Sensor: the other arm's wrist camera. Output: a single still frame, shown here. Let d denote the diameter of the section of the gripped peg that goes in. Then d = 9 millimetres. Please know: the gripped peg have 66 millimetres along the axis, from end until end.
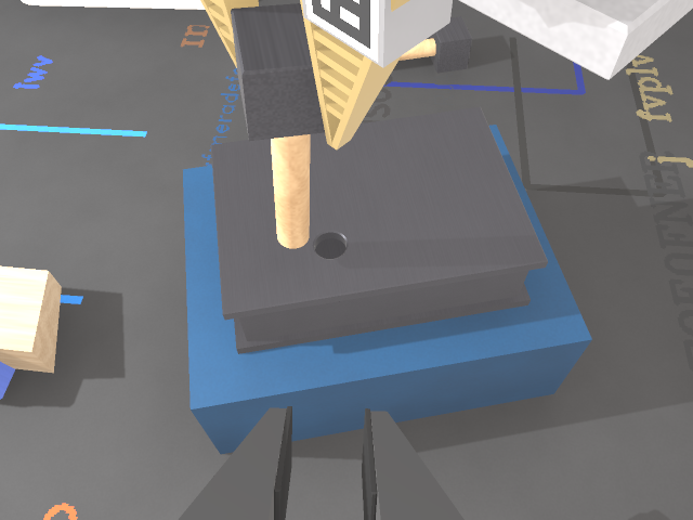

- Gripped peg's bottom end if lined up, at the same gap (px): [328, 223]
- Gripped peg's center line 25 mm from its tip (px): [291, 177]
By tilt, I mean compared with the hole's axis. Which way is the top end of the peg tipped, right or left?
It's tipped right.
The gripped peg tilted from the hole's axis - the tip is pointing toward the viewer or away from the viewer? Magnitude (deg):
1 deg away
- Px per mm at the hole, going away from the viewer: 2.7
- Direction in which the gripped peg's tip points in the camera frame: [-0.06, 0.55, 0.83]
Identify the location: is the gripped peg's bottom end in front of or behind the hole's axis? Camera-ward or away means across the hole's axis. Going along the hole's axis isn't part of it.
In front
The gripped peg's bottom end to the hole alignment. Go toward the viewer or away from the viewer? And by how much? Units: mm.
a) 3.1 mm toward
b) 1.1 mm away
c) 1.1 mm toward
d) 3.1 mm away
d
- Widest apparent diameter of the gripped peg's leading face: 27 px
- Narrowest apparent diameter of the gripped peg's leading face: 22 px
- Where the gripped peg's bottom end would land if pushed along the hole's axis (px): [296, 257]
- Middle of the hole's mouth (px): [330, 244]
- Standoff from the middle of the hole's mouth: 10.3 mm
